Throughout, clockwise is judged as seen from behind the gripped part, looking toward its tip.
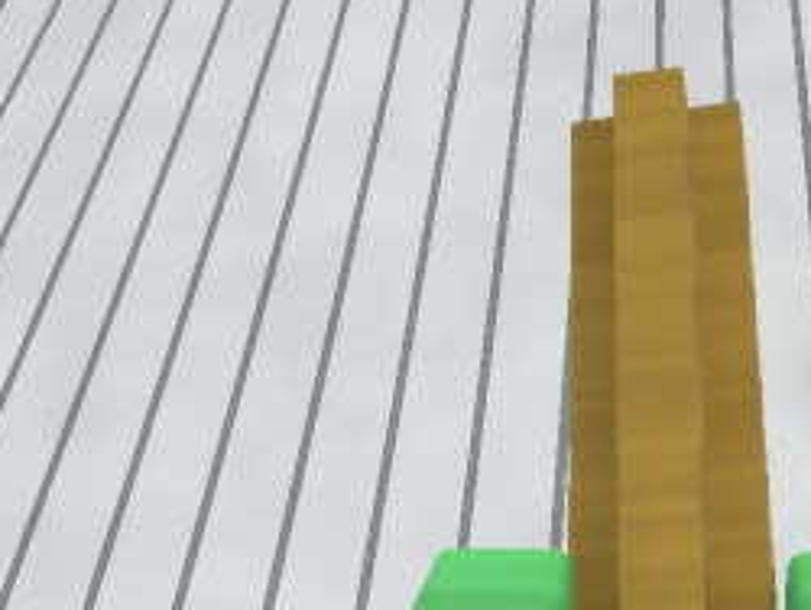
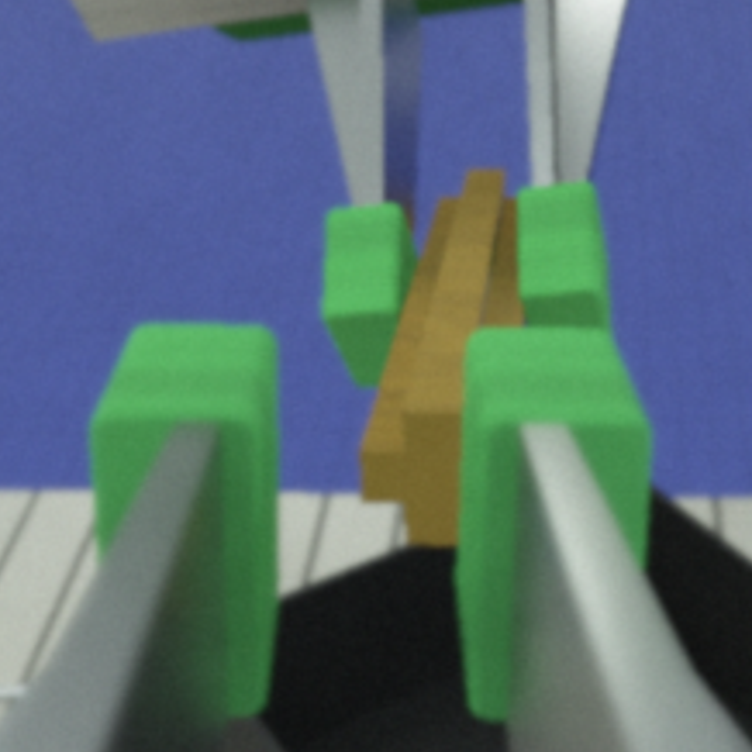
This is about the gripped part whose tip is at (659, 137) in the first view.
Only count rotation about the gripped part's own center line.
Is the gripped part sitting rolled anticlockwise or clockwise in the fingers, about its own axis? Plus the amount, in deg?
8° anticlockwise
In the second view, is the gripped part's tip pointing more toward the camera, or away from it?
toward
